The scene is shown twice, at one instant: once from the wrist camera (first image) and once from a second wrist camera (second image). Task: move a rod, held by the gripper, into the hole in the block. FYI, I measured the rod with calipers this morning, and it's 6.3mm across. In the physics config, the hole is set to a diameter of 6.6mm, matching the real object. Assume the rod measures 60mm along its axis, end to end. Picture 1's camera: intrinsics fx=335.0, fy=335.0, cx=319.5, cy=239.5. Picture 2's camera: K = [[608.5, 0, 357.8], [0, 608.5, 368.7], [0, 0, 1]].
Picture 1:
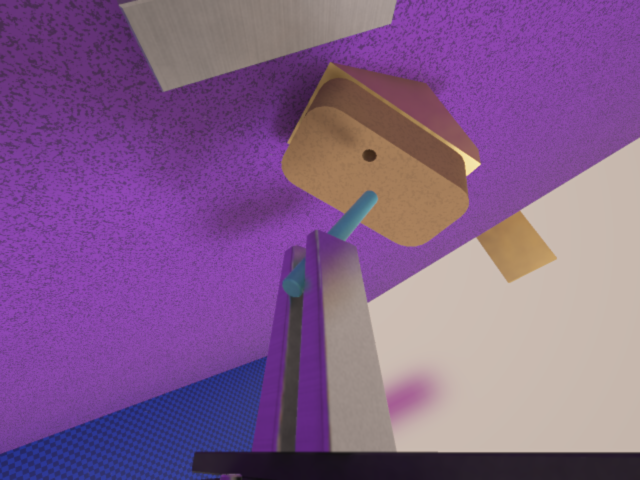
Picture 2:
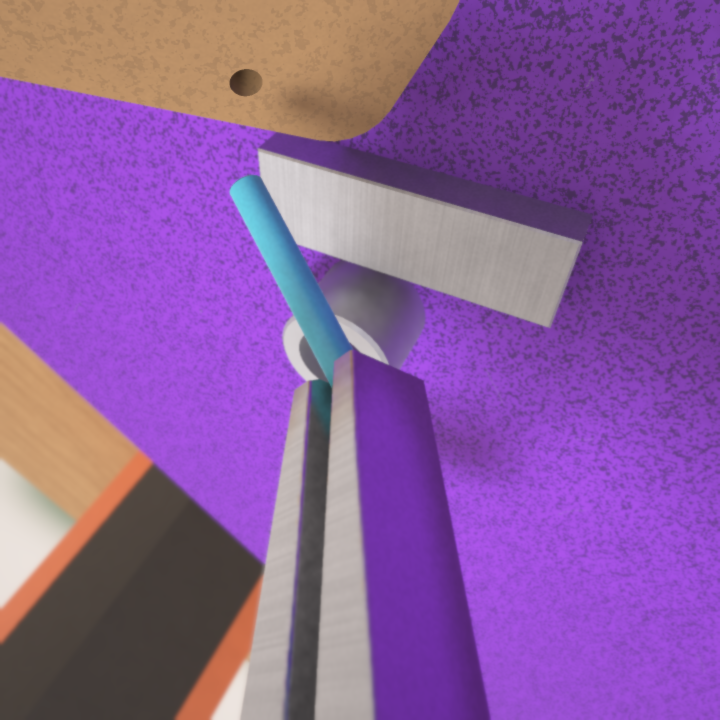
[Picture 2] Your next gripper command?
Tilt the rod's tail end 15° to the left and 11° toward the viewer, pivoting on its tip. Move the rod 4.2 mm to the right and 2.1 mm away from the viewer. Then push it straight in.
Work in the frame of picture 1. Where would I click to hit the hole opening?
(369, 155)
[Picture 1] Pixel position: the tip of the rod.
(370, 197)
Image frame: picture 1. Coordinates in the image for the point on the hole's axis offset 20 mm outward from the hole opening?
(363, 182)
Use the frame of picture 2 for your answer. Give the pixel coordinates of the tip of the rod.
(244, 184)
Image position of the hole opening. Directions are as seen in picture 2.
(246, 82)
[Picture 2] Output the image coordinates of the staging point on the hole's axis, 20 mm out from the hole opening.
(263, 162)
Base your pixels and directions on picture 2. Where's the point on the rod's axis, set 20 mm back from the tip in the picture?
(295, 279)
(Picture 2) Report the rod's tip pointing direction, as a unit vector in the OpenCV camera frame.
[-0.47, -0.87, 0.14]
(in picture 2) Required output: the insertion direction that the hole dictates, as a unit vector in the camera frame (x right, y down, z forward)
[-0.23, -0.91, 0.36]
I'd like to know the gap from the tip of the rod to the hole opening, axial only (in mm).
26.0
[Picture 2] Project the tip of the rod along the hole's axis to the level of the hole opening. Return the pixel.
(223, 77)
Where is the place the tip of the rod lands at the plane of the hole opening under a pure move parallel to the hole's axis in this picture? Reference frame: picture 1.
(378, 161)
